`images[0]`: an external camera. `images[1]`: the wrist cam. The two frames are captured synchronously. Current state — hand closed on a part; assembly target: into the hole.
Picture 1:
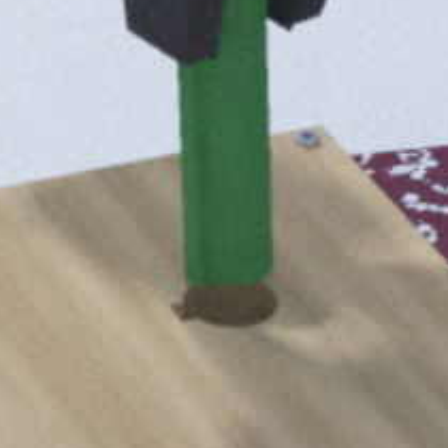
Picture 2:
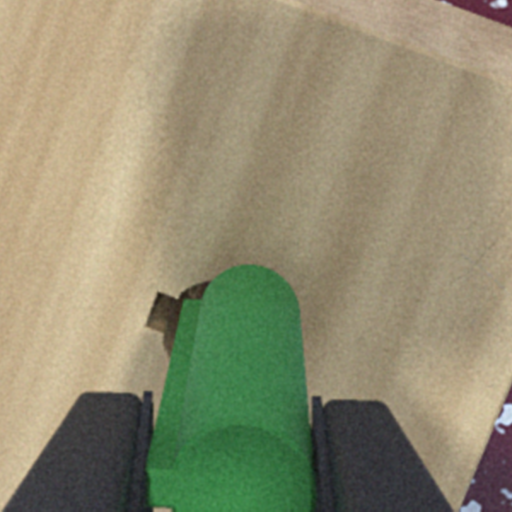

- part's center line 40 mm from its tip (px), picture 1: (225, 45)
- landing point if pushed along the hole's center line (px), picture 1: (231, 281)
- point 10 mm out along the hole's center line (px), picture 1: (233, 249)
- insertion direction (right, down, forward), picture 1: [-0.01, 0.83, 0.56]
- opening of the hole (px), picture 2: (218, 335)
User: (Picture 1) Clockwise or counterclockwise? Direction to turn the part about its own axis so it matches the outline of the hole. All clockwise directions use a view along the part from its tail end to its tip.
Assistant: clockwise
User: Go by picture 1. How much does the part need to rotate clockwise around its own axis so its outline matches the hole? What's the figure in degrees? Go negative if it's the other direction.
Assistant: 20
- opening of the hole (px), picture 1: (230, 301)
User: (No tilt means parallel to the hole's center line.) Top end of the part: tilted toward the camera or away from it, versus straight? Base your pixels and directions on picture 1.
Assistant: Away
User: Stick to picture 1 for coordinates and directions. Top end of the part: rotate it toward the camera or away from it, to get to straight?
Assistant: Toward
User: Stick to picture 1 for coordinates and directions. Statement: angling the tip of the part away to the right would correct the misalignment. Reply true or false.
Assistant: false
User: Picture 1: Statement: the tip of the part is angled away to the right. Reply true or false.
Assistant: true
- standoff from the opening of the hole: 2.3 mm
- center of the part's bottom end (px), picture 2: (250, 313)
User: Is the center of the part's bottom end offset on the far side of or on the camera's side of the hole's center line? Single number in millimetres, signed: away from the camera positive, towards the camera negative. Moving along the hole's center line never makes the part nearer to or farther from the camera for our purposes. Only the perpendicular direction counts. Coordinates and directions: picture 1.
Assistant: 6.2
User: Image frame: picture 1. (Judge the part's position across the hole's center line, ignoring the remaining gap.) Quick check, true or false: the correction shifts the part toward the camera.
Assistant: True
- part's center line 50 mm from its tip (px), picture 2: (243, 470)
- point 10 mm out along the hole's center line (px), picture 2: (213, 369)
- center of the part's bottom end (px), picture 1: (232, 269)
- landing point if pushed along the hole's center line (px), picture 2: (250, 306)
